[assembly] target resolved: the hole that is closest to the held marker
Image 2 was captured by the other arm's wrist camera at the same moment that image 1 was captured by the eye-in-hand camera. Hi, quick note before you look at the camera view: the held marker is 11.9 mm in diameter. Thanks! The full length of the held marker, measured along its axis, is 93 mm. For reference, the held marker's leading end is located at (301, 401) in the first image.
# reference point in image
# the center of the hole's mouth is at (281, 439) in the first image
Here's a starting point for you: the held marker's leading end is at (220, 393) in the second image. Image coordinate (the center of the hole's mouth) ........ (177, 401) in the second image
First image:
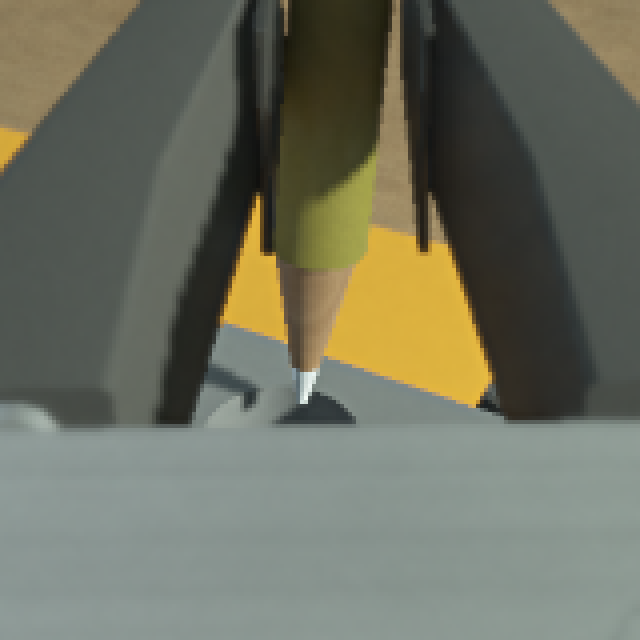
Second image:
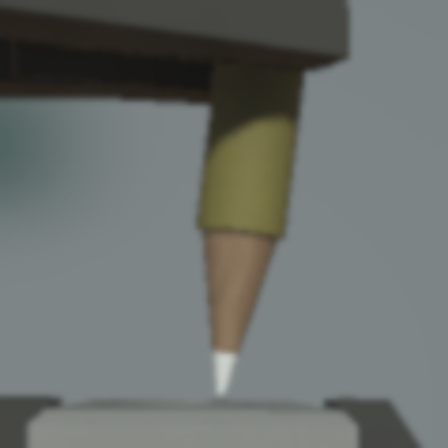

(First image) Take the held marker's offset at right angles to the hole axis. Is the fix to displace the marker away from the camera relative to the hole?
No

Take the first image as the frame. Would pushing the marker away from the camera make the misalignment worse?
Yes

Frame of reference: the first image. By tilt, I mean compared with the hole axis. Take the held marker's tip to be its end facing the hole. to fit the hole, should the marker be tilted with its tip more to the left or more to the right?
right

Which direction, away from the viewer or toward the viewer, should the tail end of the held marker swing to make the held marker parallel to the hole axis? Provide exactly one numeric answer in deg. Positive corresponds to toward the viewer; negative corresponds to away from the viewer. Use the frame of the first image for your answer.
4.8

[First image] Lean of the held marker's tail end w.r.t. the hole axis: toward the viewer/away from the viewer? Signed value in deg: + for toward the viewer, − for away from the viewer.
-4.8
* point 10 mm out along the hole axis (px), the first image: (281, 368)
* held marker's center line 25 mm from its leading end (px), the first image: (319, 213)
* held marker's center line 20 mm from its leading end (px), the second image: (239, 241)
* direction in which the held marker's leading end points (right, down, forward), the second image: [-0.12, 0.99, 0.05]
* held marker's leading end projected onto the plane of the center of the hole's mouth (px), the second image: (220, 402)
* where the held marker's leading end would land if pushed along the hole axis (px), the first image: (301, 409)
